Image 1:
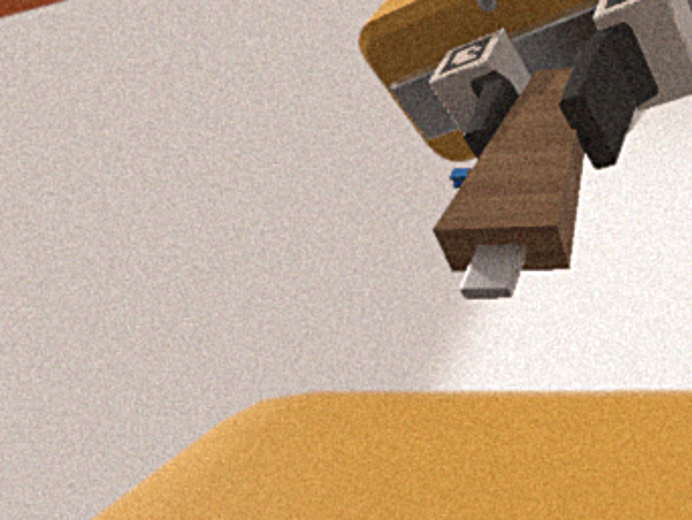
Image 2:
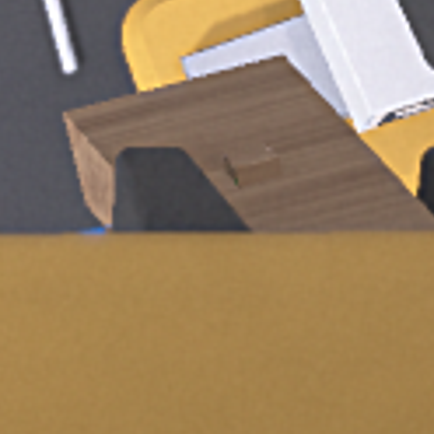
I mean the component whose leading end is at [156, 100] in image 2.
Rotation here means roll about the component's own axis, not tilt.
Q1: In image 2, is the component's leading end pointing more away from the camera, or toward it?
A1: away

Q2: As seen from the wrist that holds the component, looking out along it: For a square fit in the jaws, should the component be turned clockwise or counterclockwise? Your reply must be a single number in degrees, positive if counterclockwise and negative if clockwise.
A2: -15

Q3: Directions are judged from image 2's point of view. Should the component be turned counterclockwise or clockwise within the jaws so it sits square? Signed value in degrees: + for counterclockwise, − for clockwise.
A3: -15
